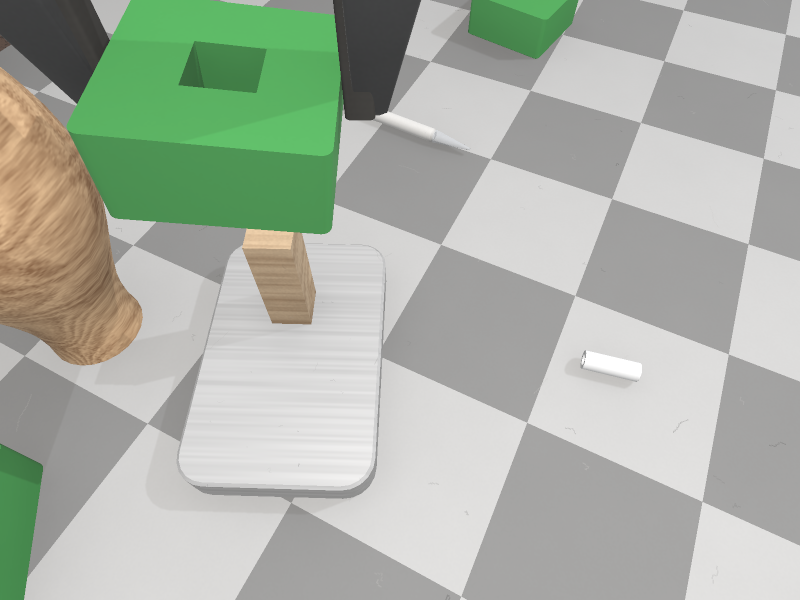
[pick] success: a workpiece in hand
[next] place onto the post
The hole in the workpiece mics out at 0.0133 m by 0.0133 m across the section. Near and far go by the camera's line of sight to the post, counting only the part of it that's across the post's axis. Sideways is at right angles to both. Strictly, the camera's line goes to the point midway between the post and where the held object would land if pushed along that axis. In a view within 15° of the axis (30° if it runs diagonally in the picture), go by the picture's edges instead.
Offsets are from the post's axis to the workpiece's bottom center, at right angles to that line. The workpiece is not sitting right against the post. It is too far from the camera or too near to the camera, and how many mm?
Too near to the camera, by 4.7 mm.
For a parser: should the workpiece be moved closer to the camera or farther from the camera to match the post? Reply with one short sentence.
It should be moved farther from the camera.
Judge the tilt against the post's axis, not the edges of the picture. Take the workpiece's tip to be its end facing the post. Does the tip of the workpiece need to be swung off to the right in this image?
Yes.
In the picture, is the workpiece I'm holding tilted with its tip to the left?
Yes
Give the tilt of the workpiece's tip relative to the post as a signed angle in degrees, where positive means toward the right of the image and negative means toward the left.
-6°
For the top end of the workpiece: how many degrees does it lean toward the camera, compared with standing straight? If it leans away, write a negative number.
+3°
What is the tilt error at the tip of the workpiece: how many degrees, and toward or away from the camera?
3° away from the camera
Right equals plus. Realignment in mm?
1.3 mm
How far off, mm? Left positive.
1.3 mm
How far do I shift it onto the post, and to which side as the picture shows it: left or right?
1.3 mm to the right
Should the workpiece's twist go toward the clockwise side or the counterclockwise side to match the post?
clockwise
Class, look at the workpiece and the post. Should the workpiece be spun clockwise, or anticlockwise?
clockwise
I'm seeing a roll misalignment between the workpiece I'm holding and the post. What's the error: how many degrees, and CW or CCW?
2° CCW
